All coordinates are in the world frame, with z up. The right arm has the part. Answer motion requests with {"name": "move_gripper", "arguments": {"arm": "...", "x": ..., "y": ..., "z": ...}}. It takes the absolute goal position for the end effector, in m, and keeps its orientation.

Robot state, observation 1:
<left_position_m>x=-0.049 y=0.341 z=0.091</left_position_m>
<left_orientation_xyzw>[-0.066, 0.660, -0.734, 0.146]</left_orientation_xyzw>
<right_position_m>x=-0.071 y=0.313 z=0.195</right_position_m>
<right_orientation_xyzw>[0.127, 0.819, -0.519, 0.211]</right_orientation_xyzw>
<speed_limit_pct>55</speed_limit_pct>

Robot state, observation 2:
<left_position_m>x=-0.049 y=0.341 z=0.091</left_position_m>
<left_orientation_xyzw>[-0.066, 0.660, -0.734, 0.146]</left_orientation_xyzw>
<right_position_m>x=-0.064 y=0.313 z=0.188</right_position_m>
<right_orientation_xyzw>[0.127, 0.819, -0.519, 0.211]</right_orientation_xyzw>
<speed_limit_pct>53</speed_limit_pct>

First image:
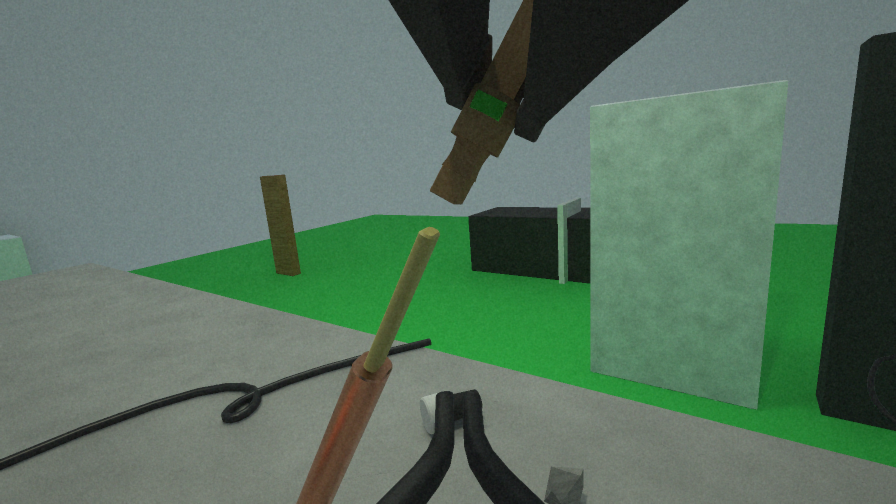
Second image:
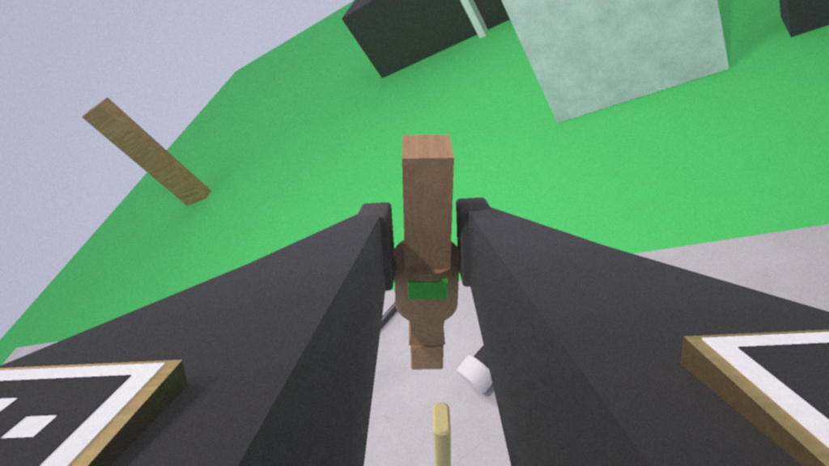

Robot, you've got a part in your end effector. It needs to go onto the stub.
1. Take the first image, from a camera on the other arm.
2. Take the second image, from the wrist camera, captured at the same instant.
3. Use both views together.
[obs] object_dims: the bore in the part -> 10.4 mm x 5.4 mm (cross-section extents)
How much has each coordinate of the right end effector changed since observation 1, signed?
x=0.007 y=0.000 z=-0.007
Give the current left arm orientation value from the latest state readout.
[-0.066, 0.660, -0.734, 0.146]
